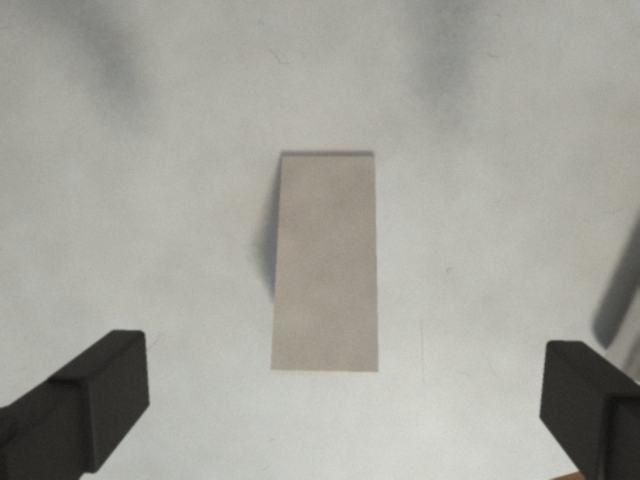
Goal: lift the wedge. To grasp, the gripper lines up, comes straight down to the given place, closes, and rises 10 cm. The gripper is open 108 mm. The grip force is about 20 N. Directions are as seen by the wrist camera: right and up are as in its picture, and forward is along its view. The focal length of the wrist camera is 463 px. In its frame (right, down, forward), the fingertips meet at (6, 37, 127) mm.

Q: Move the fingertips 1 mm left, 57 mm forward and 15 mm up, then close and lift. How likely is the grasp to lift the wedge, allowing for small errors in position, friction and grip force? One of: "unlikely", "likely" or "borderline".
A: unlikely

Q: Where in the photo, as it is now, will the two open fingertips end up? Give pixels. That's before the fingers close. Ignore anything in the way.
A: (197, 293) and (468, 298)

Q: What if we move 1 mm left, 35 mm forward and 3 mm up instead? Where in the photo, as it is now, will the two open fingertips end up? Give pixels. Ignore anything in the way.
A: (182, 332) and (490, 340)

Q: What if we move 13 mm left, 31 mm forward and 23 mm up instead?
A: (143, 279) and (457, 284)
